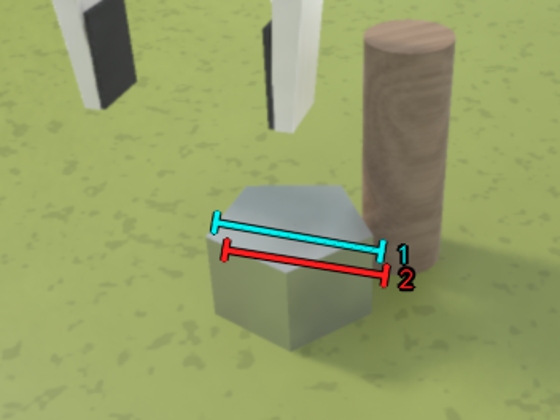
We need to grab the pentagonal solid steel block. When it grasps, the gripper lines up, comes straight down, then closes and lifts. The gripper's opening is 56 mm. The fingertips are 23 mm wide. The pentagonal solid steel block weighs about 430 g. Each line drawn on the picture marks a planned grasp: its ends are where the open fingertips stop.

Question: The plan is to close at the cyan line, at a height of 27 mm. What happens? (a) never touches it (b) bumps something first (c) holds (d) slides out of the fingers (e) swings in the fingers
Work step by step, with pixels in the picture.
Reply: Open fingertips: (215, 222) and (381, 251)
Way in: clear.
The fingers overlap it by 4 mm from their tips.
Width at the pads: 49 mm
Once gripped, the pads press on it head-on.
Weight: about 430 g
Center of mass: (292, 260), 2 mm horizontally from the middle of where it's gripped
The pads can hold that.
Answer: c
